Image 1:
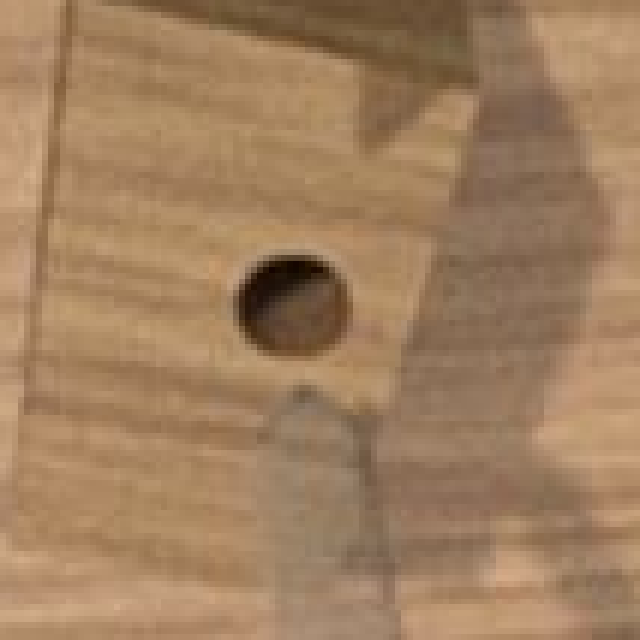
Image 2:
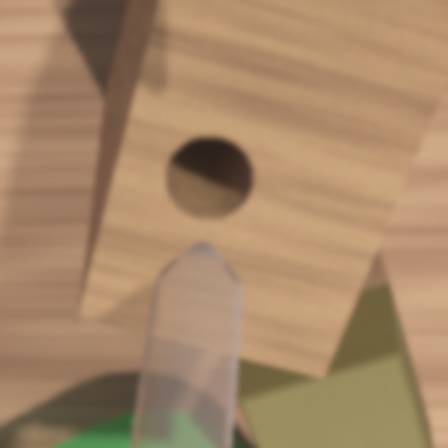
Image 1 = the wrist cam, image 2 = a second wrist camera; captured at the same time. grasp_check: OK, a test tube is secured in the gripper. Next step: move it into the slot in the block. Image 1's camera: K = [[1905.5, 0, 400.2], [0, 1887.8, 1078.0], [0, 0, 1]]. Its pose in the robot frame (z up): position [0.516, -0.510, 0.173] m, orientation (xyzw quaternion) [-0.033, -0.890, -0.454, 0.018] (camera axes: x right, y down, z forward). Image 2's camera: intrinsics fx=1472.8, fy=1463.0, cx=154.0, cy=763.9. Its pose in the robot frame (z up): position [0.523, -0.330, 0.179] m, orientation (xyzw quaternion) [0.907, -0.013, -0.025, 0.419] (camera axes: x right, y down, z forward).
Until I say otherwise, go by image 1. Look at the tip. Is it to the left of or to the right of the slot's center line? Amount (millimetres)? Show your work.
Tip at (304, 397), slot at (293, 308)
Gap along the axis ≈ 14.4 mm
Pushed straight in, it lands at (299, 300)
Its miss has a component of 6.1 px to the right
Scale that way ≈ 11.43 px/mm
Offset = 6.1 / 11.43 = 0.5 mm
Answer: right, 0.5 mm
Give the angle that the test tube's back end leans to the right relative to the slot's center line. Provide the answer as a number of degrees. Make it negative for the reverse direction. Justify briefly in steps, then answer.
Tip at (304, 397)
30 mm back along its center line: (337, 629)
If it were straight, that would be at (317, 637)
The difference has a component of 19.9 px to the right
At about 13.59 px/mm, that's 19.9 / 13.59 = 1.5 mm
Its back end leans asin(1.5 / 30) = 3° that way, so its tip points to the left
Answer: 3
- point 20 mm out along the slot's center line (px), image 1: (300, 446)
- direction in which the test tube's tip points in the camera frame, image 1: [-0.11, -0.79, 0.60]
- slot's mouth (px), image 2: (209, 178)
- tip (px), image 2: (202, 250)
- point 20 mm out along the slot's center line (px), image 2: (207, 273)
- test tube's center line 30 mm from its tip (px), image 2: (183, 423)
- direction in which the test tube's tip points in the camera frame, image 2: [0.08, -0.77, 0.63]
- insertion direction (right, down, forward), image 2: [0.03, -0.76, 0.65]
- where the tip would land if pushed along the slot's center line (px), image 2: (204, 184)
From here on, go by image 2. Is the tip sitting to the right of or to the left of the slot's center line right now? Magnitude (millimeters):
left, 0.5 mm
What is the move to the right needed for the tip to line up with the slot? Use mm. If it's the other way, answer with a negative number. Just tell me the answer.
0.5
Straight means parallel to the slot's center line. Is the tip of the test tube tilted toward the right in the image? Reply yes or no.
yes
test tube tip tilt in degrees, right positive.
3
